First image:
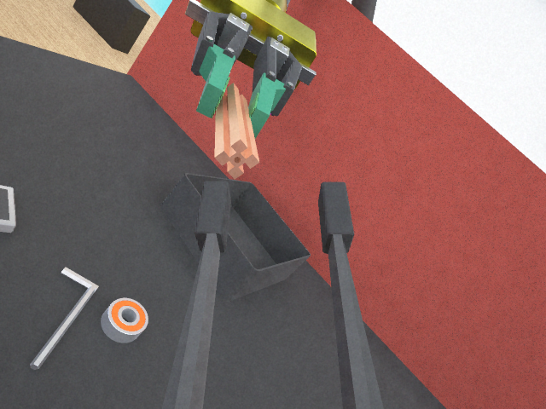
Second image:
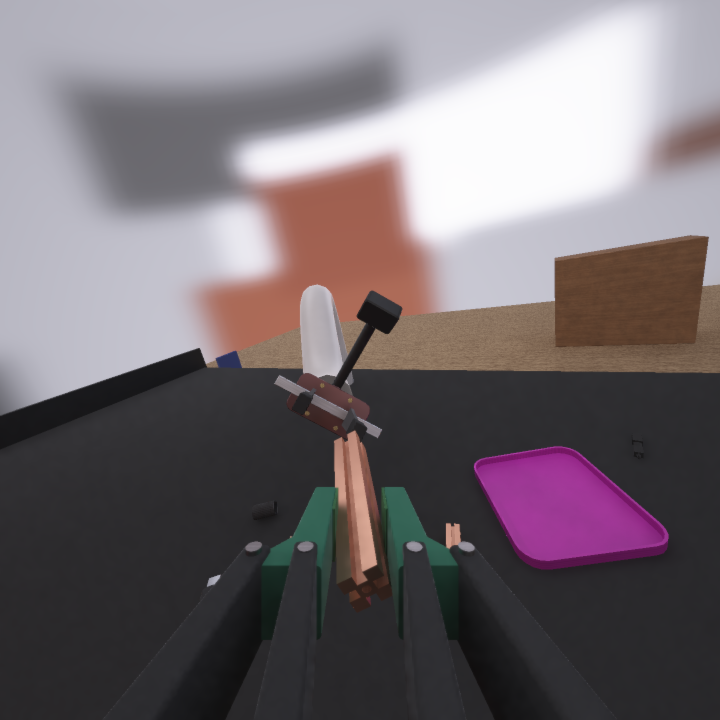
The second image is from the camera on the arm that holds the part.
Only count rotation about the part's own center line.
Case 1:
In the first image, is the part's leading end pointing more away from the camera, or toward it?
toward
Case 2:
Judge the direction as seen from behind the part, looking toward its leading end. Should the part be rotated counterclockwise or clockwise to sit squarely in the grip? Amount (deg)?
27° clockwise
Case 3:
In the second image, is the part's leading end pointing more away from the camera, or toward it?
away
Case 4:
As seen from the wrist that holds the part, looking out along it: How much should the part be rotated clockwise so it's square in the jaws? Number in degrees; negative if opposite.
+27
